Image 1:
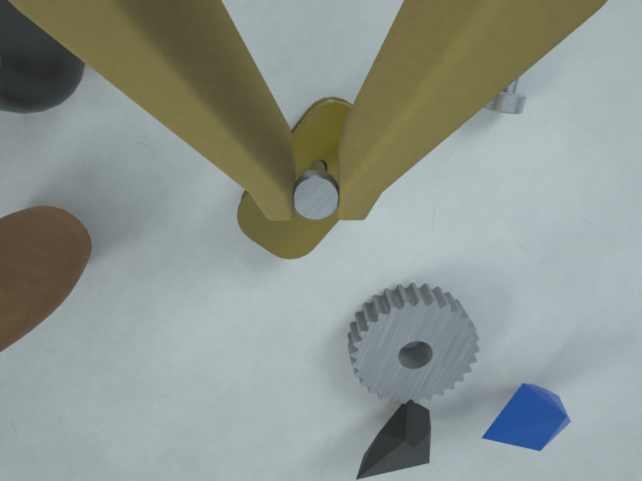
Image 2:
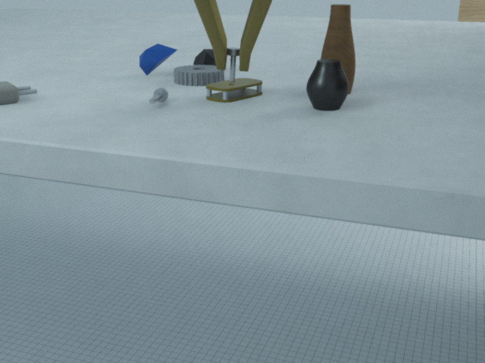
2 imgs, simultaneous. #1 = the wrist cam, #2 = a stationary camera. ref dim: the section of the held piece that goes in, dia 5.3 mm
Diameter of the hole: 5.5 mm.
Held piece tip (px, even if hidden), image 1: (316, 167)
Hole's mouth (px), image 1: (319, 168)
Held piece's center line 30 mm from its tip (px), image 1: (316, 196)
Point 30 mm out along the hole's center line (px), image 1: (325, 197)
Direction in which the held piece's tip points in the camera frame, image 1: [0.00, -0.42, 0.91]
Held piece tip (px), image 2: (232, 82)
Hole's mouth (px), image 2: (231, 84)
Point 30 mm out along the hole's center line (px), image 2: (231, 52)
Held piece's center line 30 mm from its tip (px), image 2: (233, 50)
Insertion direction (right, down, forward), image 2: [0.00, 0.94, 0.34]
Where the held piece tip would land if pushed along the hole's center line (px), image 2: (232, 84)
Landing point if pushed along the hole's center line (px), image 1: (316, 165)
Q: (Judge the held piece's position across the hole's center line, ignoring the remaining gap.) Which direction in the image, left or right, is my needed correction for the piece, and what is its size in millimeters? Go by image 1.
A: Right, 0.8 mm
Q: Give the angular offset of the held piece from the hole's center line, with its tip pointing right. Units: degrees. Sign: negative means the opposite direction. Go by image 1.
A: +3
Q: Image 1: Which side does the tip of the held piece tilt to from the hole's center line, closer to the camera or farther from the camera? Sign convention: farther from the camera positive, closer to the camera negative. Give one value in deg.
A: +1
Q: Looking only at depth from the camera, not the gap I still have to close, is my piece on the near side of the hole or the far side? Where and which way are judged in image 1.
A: It's on the near side.
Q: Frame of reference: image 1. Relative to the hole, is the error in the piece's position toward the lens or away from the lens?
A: Toward the lens
